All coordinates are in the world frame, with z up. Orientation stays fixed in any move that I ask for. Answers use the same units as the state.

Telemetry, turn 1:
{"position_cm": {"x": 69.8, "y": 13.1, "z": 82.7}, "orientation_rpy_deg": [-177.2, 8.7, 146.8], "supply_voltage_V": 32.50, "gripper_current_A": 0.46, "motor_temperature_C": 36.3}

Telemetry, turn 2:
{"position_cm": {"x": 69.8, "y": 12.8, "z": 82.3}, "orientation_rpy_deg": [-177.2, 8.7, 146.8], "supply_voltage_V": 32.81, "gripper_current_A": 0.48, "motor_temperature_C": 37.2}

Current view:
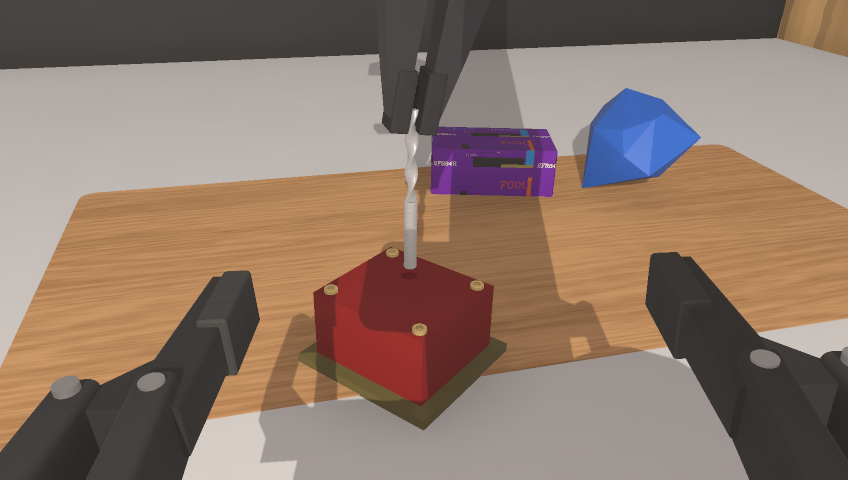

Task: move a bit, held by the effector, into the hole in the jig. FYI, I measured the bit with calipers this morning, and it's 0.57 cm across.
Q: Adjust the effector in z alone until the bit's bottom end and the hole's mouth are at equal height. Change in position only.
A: {"x": 0.0, "y": 0.0, "z": -0.4}
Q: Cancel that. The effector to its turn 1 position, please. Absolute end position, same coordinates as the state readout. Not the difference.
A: {"x": 69.8, "y": 13.1, "z": 82.7}
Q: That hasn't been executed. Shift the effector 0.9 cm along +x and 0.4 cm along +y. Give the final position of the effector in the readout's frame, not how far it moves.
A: {"x": 70.7, "y": 13.2, "z": 82.3}
